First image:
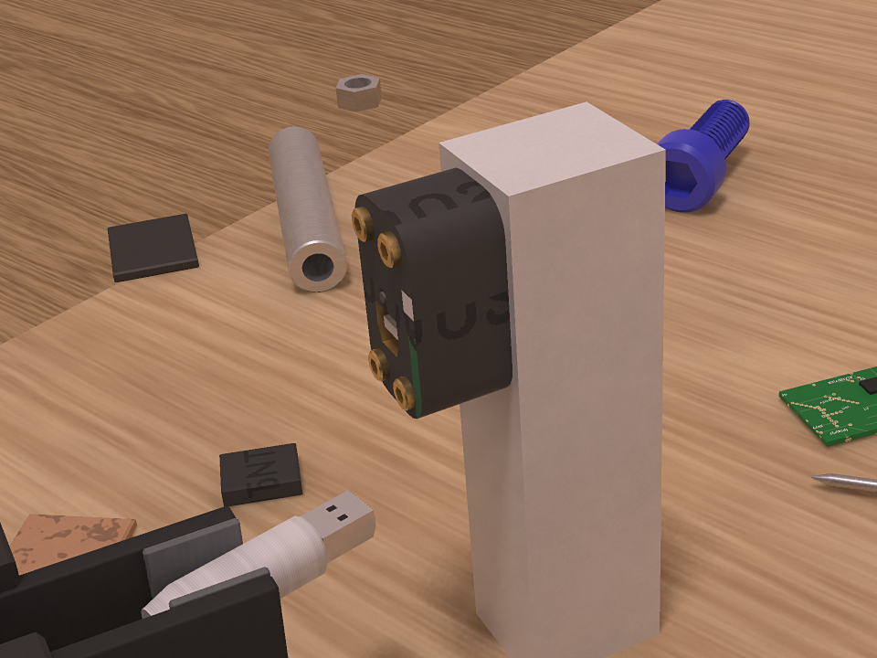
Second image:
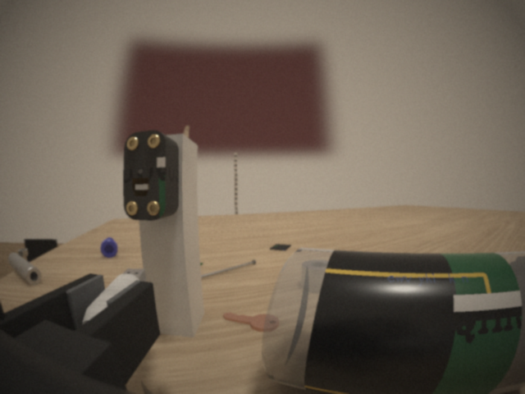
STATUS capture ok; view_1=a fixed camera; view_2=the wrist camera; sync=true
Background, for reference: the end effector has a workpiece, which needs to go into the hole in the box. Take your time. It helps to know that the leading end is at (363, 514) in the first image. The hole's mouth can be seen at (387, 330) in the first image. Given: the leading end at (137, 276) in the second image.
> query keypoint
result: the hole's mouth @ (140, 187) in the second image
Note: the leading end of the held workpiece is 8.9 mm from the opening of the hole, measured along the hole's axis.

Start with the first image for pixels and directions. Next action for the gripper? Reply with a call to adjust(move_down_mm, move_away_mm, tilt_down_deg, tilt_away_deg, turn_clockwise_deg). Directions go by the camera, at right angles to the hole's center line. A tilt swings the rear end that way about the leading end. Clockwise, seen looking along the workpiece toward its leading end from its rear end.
adjust(-30.1, -22.8, -8, 10, -1)
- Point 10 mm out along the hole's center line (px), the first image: (335, 347)
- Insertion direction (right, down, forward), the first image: [0.89, -0.29, 0.35]
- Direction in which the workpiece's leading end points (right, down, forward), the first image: [0.77, -0.38, 0.51]
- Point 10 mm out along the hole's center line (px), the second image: (129, 186)
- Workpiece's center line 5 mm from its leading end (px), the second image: (134, 280)
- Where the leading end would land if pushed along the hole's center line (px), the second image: (146, 270)
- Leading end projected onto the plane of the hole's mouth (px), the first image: (406, 498)
